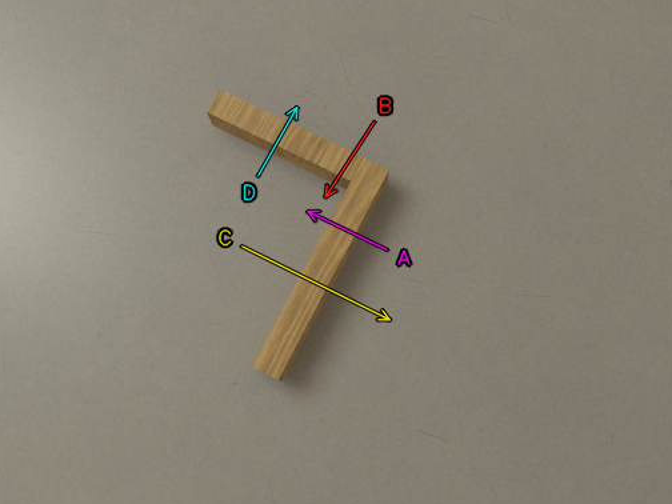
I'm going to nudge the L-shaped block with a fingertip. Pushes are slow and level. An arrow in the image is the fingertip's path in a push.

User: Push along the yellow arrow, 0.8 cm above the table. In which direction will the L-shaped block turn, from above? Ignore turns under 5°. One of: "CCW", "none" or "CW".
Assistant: CCW
